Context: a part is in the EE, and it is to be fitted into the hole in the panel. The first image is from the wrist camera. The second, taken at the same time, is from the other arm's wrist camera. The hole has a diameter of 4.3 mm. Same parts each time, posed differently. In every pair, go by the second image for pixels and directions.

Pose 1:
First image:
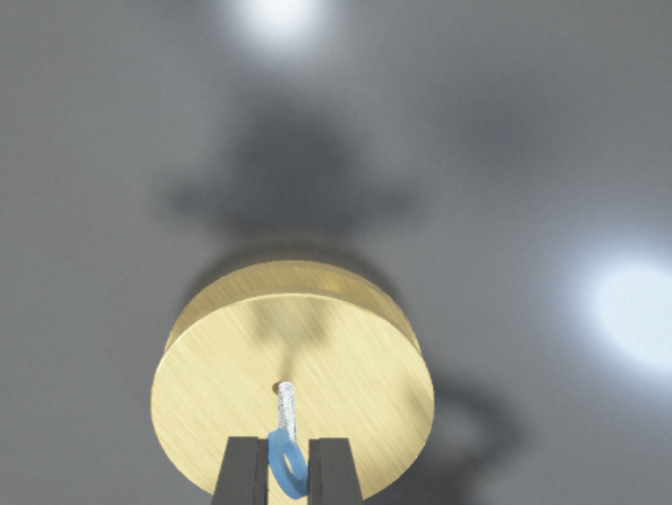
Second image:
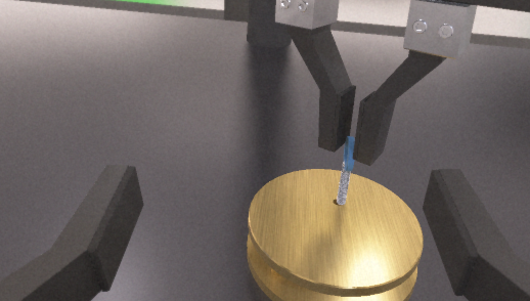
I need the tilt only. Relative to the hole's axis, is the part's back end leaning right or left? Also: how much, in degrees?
right, 2 deg
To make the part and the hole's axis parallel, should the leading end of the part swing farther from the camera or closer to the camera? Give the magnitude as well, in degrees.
closer, 1 deg
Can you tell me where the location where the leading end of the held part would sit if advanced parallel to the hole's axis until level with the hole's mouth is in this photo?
(340, 202)
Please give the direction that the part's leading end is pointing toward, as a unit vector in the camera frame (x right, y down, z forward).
[-0.09, 0.94, 0.31]

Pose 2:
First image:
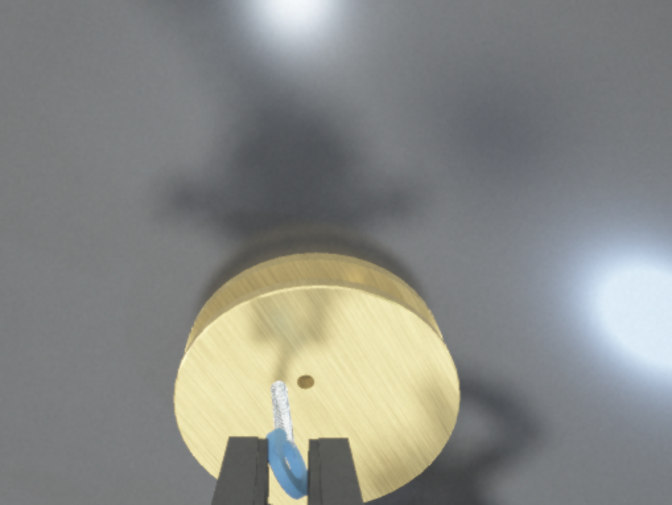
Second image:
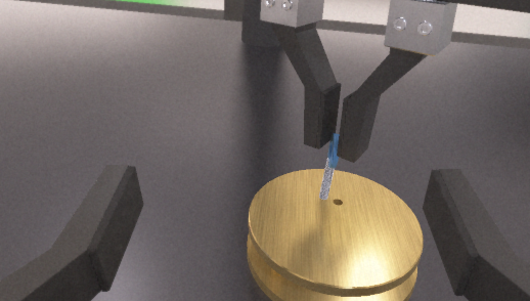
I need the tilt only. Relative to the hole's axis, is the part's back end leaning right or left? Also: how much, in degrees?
right, 5 deg
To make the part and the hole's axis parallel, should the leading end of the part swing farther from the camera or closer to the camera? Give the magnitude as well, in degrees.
closer, 3 deg
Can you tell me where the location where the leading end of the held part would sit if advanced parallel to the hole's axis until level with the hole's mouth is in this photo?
(323, 197)
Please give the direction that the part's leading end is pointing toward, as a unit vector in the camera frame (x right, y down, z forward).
[-0.14, 0.92, 0.35]
